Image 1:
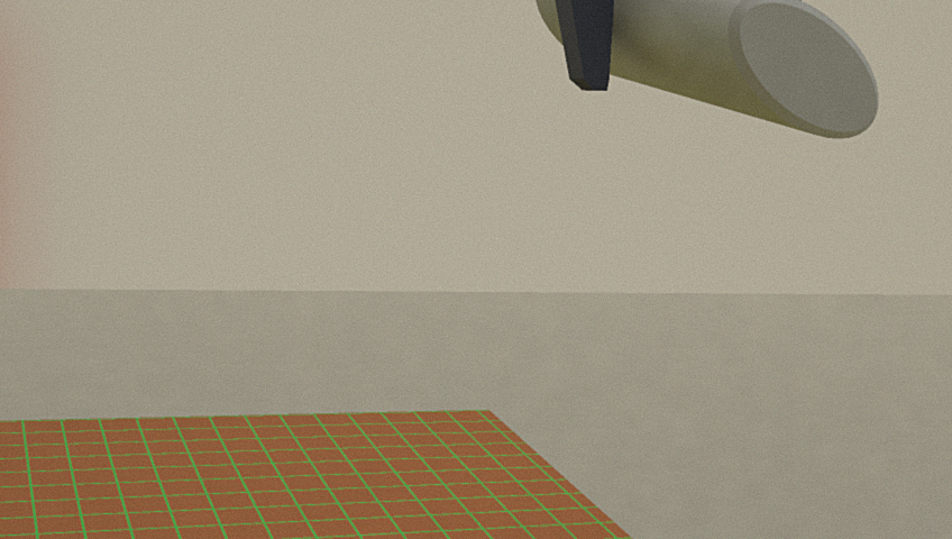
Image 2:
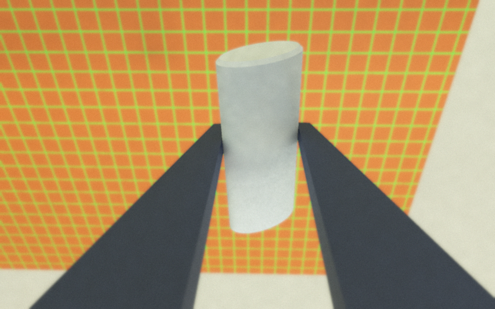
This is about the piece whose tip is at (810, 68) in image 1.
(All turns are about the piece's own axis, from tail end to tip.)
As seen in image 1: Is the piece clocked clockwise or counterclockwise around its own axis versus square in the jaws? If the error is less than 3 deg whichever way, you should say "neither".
Clockwise

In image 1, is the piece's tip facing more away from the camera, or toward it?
Toward

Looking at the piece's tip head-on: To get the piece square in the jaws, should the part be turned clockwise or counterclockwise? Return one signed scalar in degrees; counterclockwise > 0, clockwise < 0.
30
